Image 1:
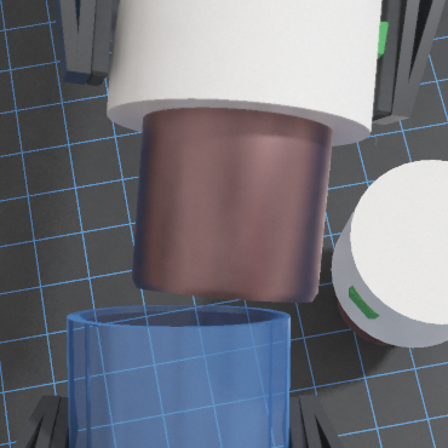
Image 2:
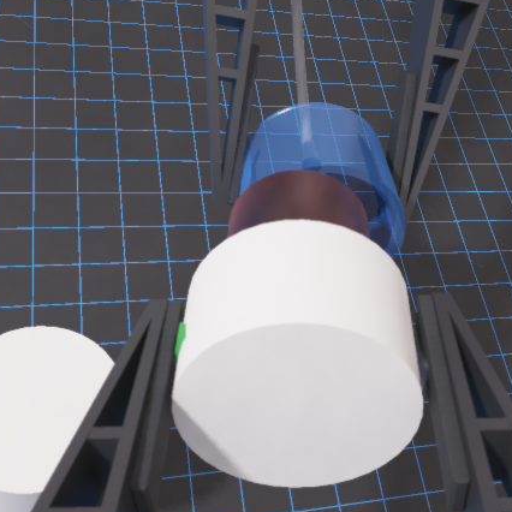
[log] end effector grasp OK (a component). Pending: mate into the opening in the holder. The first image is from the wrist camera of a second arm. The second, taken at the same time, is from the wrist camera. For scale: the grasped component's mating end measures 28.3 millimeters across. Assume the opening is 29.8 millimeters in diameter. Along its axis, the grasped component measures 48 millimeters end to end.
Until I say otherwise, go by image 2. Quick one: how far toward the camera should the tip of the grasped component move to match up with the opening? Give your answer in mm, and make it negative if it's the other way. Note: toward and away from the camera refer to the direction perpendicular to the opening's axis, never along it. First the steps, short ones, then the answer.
Image 2: tip at (298, 225), opening at (324, 235)
Image 1: tip at (223, 293), opening at (179, 314)
Let g be the gap along the axis, d the offset away from image 2's camera, and s the offset to the right in image 2
s ≈ -4.9 mm
In image 2 it looks -3.0 mm out along the axis: 0.61 g + 0.79 d + 0.02 s = -3.0
In image 1 it looks 3.2 mm out along the axis: 0.99 g + 0.1 d - 0.03 s = 3.2
Solving: g = 3.7 mm, d = -6.6 mm
So: -6.6
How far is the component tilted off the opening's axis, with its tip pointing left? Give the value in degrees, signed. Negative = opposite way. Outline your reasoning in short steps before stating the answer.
Tip at (298, 225)
30 mm back along its center line: (298, 328)
If it were straight, that would be at (312, 327)
The difference has a component of 14.3 px left
At about 5.8 px/mm, that's 14.3 / 5.8 = 2.5 mm
Its tail end leans asin(2.5 / 30) = 5° that way, so its tip points right
So: -5
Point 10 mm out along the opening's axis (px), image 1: (178, 251)
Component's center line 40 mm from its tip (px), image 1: (246, 23)
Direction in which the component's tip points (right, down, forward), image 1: [-0.08, 0.99, 0.09]
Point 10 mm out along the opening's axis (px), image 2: (329, 265)
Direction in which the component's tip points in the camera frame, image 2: [-0.01, -0.60, 0.80]
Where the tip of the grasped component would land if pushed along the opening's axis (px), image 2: (297, 214)
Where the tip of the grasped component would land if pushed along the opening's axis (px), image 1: (223, 317)
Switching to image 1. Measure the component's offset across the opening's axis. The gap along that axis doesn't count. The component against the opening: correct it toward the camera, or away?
away
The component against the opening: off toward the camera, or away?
toward the camera
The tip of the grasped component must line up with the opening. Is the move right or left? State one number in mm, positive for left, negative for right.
6.9
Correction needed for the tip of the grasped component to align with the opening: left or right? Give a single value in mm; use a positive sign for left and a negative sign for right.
6.9
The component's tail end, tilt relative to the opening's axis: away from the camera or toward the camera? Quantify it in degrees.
Away, 1 degree
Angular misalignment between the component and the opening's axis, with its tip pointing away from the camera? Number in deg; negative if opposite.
-1
